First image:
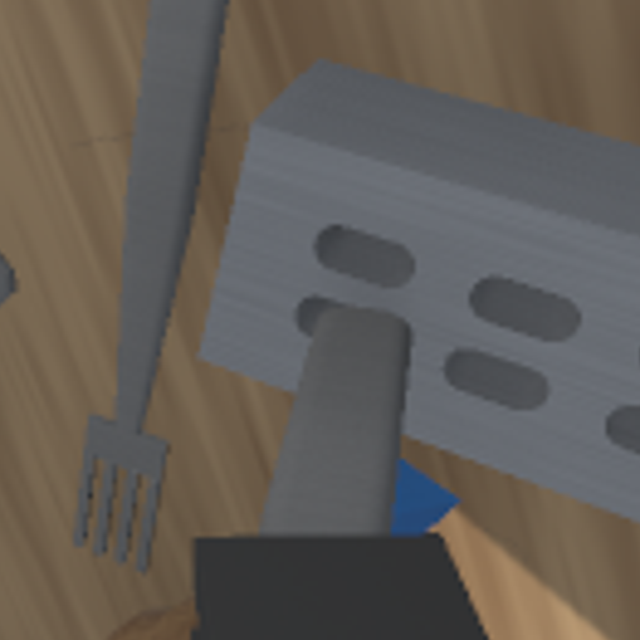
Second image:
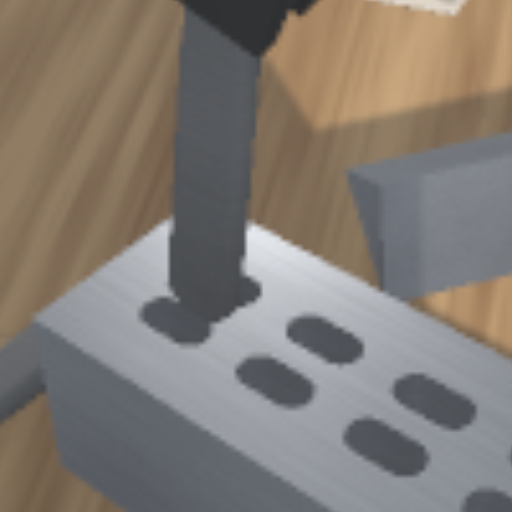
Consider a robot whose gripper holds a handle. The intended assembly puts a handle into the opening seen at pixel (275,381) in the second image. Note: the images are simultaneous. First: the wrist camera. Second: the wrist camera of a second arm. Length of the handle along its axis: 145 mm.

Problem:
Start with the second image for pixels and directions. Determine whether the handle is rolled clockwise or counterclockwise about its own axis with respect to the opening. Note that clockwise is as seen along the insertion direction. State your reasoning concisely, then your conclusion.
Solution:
Across its leading end, its midline runs from (183, 299) to (222, 320)
Matched to the opening, that would run from (185, 297) to (220, 322)
So it's rolled about 9° counterclockwise
Answer: Counterclockwise

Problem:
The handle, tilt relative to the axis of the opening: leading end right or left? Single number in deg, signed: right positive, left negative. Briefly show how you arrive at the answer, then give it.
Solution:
Leading end at (202, 309)
50 mm back along its center line: (218, 77)
If it were straight, that would be at (173, 70)
The difference has a component of 43.9 px right
At about 6.38 px/mm, that's 43.9 / 6.38 = 6.9 mm
Its rear end leans asin(6.9 / 50) = 8° that way, so its leading end points left
Answer: -8

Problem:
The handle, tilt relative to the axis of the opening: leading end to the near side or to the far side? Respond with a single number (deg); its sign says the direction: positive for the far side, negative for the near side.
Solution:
3

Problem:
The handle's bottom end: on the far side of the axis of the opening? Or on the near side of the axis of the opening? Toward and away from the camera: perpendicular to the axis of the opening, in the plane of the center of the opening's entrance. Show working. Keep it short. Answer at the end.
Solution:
The second image: leading end at (202, 309), opening at (275, 381)
The first image: leading end at (365, 319), opening at (495, 379)
Let g be the gap along the axis, d the offset away from the second image's camera, and s the offset to the right in the second image
s ≈ -10.9 mm
In the second image it looks 13.2 mm out along the axis: 0.71 g + 0.7 d + 0.02 s = 13.2
In the first image it looks -3.5 mm out along the axis: 0.5 g - 0.63 d - 0.59 s = -3.5
Solving: g = 1.9 mm, d = 17.3 mm
Answer: Far side

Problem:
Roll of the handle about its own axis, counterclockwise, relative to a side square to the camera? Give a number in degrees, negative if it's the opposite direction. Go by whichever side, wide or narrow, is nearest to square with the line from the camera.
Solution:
-33
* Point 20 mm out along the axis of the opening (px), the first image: (473, 452)
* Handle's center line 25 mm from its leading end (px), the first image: (349, 401)
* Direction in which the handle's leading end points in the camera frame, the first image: [0.32, -0.43, 0.85]
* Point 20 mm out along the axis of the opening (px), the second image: (267, 288)
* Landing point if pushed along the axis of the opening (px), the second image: (203, 317)
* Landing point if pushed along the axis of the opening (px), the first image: (368, 314)

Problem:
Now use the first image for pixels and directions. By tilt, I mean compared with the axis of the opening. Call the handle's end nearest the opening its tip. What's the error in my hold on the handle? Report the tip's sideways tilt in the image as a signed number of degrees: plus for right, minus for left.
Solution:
-8°

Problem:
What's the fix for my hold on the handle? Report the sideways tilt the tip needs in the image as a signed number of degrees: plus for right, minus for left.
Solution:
8°
